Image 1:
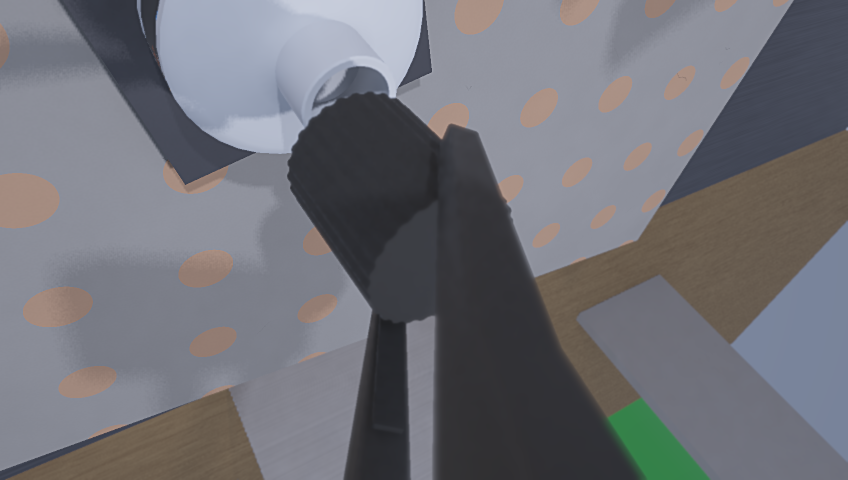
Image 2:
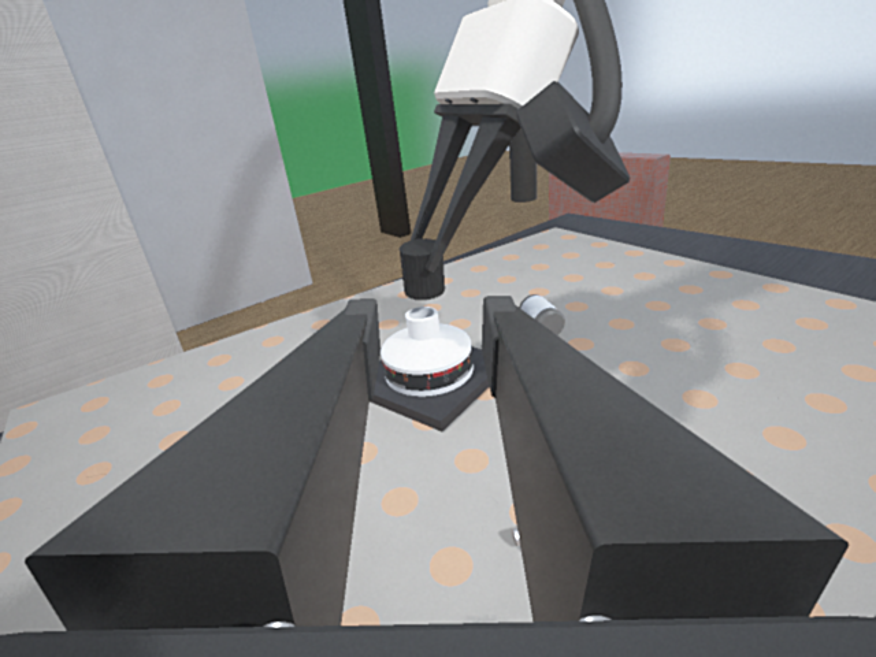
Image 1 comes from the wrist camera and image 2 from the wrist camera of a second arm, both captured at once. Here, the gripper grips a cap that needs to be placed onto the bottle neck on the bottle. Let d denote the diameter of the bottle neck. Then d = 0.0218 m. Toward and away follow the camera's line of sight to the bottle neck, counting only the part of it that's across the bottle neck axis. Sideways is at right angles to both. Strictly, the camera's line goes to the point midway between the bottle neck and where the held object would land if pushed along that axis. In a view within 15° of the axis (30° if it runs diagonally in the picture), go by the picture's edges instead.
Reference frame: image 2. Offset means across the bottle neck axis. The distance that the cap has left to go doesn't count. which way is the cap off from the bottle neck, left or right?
right
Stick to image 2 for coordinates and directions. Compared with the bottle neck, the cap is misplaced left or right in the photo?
Right
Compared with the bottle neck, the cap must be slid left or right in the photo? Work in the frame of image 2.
Left
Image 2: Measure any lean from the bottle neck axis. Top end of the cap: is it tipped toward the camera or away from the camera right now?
toward
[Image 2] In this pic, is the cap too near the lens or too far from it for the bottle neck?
Too far
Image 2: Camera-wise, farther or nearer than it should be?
Farther
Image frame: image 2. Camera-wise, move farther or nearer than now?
Nearer
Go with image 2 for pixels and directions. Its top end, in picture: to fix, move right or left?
left
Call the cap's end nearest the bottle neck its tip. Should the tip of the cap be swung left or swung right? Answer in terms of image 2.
It should be swung right.
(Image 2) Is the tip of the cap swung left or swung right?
It's swung left.
